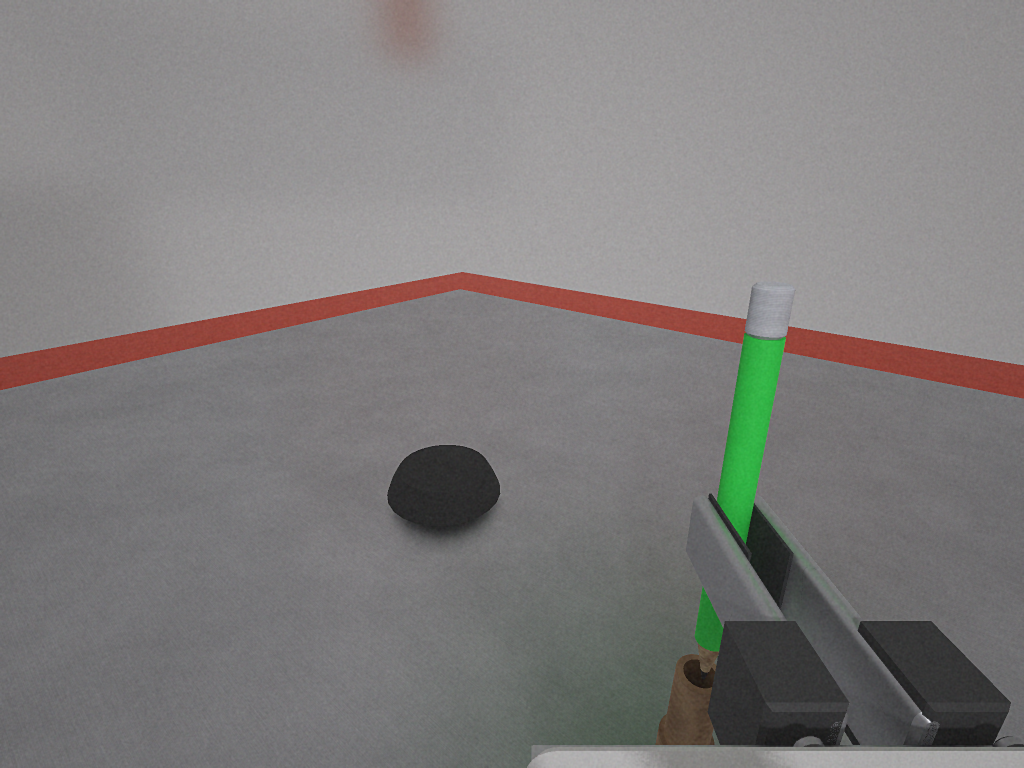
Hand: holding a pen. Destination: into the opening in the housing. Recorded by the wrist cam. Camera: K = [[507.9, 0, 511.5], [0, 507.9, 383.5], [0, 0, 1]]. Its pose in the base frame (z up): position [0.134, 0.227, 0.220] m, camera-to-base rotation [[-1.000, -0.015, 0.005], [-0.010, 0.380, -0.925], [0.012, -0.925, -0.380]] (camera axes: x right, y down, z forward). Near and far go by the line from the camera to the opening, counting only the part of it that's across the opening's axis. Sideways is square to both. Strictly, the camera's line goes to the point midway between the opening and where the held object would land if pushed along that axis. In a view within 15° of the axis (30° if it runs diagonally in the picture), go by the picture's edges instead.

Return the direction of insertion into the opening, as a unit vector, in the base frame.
[0.00, 0.00, -1.00]
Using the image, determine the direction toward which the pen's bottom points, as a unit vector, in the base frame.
[-0.01, 0.03, -1.00]
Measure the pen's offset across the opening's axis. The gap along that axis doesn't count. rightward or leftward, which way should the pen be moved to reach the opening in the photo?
leftward
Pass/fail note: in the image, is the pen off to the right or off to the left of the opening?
Off to the right
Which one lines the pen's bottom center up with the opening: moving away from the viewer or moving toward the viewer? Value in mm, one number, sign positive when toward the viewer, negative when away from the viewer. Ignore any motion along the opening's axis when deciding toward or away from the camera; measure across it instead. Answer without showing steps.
-2.3
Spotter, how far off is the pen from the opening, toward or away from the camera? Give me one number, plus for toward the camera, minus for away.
+2.3 mm
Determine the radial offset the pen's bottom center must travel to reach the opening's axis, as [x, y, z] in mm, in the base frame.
[0.1, -2.7, 0.0]
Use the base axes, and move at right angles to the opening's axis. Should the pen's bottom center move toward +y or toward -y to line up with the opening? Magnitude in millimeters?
2.7 mm -y
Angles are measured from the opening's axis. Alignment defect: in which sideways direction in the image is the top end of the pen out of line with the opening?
Left
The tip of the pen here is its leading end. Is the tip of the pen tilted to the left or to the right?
The tip is tilted to the right.
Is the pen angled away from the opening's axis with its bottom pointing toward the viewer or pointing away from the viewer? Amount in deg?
1 degree toward
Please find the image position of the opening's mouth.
(699, 673)
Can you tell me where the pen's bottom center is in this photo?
(703, 678)
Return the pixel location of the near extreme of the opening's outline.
(697, 686)
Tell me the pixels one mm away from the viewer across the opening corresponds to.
2.3
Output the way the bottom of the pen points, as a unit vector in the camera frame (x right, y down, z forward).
[0.00, 0.94, 0.35]
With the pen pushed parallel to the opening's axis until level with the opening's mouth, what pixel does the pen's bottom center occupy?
(702, 680)
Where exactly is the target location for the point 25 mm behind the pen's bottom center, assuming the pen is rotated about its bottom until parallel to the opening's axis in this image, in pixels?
(714, 625)
